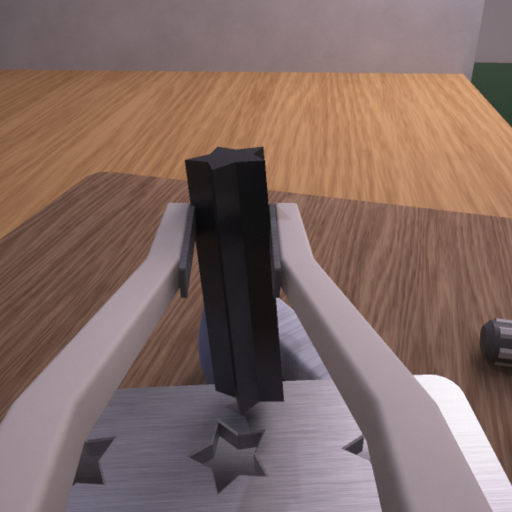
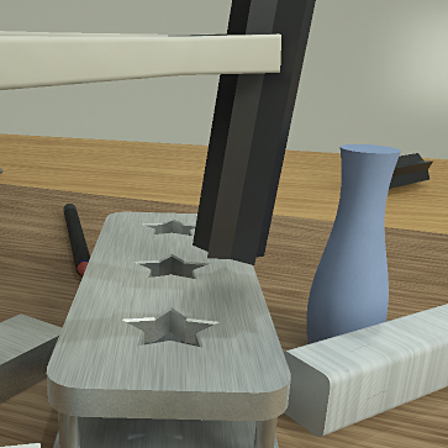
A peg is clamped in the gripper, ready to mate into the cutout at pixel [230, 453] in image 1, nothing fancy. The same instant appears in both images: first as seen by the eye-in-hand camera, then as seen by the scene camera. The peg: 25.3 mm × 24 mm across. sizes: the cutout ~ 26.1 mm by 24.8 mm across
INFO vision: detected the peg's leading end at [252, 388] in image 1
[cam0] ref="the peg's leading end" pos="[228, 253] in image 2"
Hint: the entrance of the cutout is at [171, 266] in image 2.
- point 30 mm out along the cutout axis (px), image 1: [227, 387]
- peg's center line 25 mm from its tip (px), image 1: [246, 328]
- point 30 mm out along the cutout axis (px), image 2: [173, 183]
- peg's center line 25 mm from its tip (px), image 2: [242, 180]
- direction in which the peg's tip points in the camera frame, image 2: [-0.15, 0.93, 0.32]
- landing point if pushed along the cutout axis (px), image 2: [227, 276]
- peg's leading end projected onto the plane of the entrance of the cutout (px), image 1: [253, 404]

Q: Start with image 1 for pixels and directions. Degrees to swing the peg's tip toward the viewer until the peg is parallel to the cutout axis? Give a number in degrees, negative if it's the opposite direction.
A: -7

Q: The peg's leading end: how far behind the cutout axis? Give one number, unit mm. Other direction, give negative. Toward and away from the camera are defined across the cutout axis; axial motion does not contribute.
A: 19

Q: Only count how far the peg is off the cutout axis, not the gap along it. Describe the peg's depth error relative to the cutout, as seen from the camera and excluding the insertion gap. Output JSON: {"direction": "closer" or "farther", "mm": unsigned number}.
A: {"direction": "farther", "mm": 19}

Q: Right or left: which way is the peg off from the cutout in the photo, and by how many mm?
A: Right, 8 mm

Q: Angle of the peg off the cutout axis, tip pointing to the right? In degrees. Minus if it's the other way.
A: 3

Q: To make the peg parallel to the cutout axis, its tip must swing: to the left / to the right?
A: left

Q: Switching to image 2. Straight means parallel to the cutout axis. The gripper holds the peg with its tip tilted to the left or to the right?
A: The tip is tilted to the left.

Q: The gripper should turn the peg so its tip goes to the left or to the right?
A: So the tip goes to the right.

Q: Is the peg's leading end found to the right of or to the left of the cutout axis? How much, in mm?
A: 20 mm right

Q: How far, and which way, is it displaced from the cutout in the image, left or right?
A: 20 mm right

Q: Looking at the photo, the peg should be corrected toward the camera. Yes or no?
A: No

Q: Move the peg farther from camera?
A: Yes
